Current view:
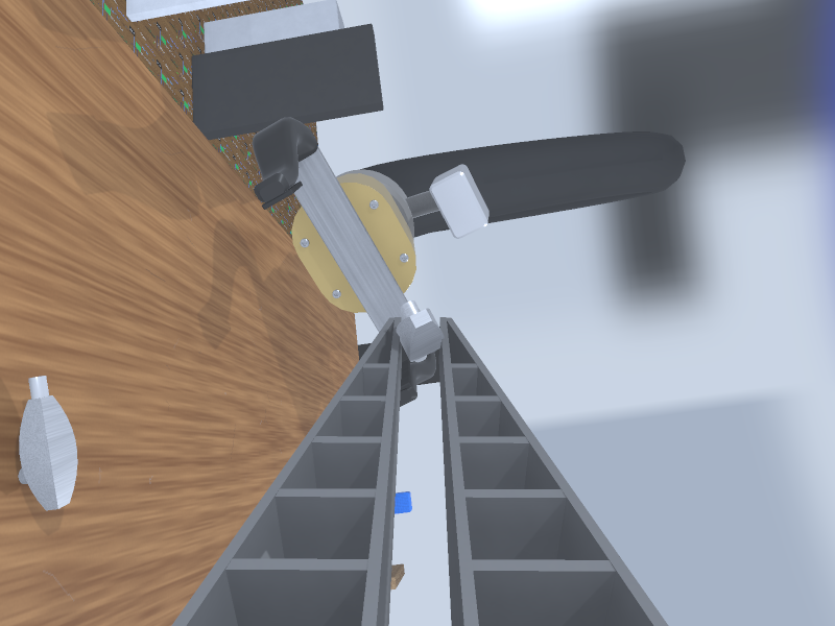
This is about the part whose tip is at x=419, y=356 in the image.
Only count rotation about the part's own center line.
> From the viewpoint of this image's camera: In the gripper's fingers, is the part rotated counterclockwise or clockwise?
counterclockwise
